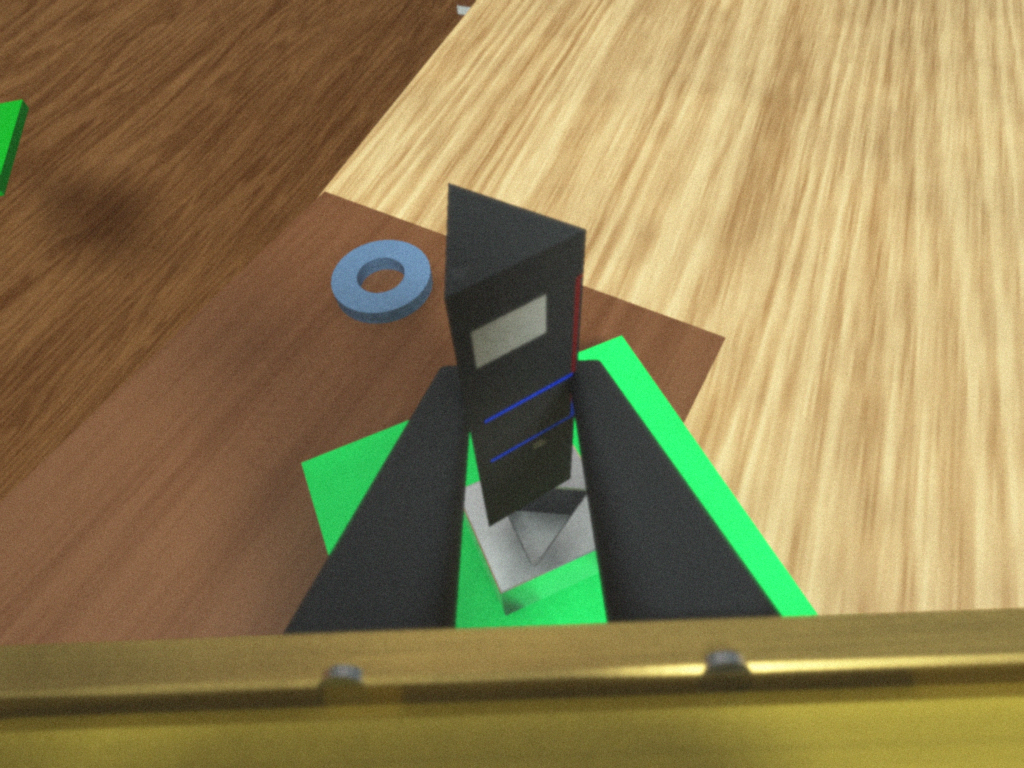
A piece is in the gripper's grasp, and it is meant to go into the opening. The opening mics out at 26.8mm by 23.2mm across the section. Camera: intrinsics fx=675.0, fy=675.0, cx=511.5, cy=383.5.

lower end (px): [515, 481]
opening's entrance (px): [538, 512]
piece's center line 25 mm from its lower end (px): [511, 430]
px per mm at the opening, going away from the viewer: 3.4
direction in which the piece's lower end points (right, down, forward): [0.04, 0.55, 0.83]
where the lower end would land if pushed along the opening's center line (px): [520, 521]
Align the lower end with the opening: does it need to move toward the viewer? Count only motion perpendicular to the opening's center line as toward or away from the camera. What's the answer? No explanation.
no
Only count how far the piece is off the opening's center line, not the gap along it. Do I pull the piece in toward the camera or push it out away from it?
Push it out away from the camera, 2.4 mm.
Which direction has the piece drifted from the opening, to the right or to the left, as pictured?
It has drifted to the left.
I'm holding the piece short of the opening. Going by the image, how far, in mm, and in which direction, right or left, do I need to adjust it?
5.1 mm, right
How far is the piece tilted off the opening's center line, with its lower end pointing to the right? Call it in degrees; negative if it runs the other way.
-0.7
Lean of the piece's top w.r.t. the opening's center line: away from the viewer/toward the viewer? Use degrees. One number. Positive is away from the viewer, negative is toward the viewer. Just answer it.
-1.3
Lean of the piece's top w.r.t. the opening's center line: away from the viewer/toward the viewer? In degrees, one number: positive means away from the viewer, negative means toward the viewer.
-1.3
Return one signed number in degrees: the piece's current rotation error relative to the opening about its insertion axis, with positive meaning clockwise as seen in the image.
22.3
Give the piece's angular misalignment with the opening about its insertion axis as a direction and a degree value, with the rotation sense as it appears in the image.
clockwise 22.3 deg
